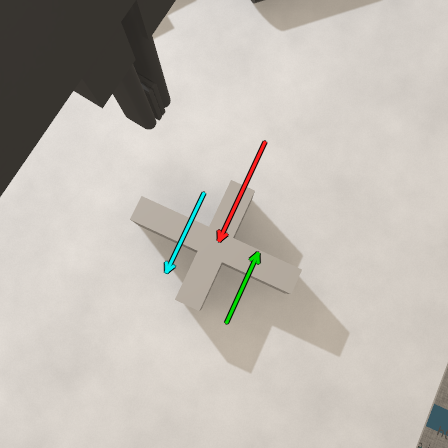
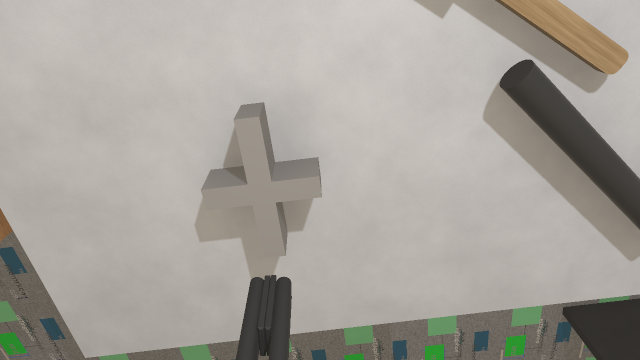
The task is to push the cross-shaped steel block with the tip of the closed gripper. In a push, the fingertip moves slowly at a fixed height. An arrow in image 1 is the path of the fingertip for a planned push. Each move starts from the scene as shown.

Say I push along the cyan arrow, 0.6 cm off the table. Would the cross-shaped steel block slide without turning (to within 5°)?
No

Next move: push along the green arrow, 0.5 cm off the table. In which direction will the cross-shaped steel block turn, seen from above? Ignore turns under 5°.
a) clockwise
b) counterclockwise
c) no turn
b
